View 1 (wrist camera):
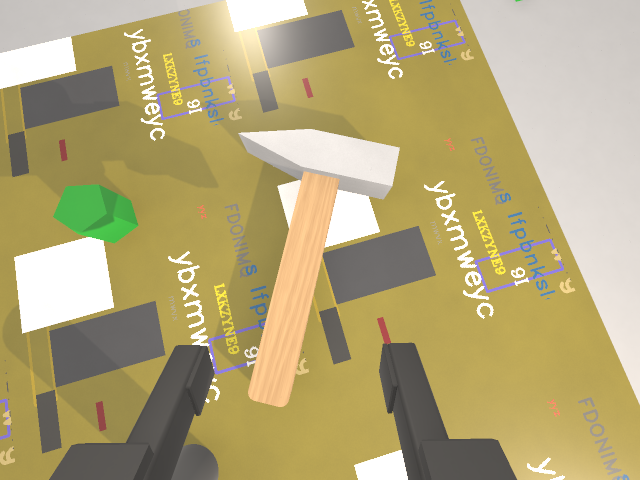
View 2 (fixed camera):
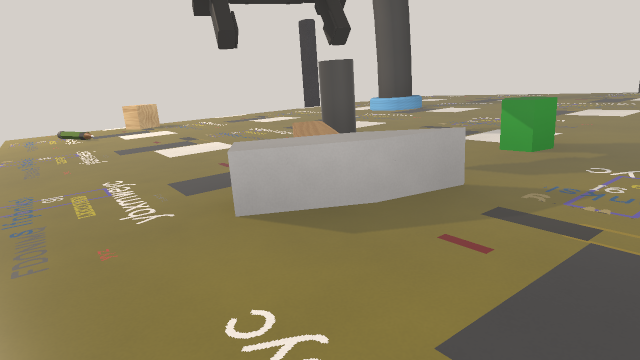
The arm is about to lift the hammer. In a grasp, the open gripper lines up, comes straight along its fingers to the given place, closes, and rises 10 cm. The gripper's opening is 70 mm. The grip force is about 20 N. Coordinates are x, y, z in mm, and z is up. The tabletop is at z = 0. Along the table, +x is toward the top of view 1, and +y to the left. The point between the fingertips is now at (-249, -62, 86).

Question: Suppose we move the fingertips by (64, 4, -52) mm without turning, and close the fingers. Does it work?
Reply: No.

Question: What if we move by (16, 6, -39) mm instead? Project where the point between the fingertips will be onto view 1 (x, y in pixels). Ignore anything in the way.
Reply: (291, 313)

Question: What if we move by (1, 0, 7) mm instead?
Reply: (294, 359)
